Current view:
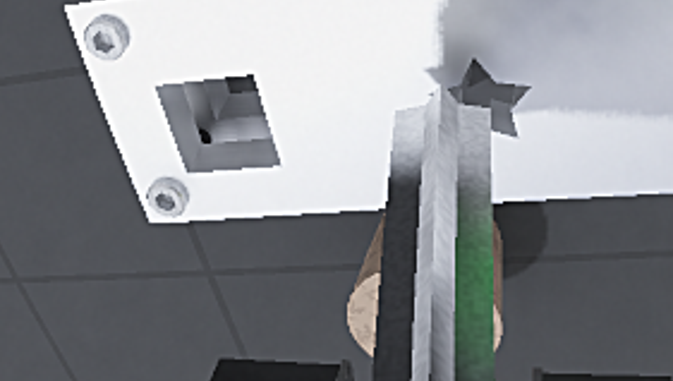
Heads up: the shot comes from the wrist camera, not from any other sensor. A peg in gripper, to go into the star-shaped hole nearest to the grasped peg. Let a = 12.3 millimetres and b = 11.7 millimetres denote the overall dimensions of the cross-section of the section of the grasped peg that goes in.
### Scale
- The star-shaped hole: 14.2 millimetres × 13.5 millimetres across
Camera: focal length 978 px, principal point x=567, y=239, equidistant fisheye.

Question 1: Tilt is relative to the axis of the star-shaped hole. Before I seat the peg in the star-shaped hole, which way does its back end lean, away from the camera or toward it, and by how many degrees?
Away from the camera, by 6 degrees.
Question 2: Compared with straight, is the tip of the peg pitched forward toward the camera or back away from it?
The tip is pitched forward toward the camera.
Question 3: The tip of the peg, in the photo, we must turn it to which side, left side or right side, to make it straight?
right
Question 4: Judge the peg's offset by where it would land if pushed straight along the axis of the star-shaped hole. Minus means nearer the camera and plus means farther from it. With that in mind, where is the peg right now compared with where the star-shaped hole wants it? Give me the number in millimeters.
-0.9 mm
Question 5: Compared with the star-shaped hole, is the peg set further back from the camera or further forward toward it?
Further forward
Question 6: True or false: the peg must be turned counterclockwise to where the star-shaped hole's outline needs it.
True
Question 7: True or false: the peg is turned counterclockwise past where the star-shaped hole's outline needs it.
False
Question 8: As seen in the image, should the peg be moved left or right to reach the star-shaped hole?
Right
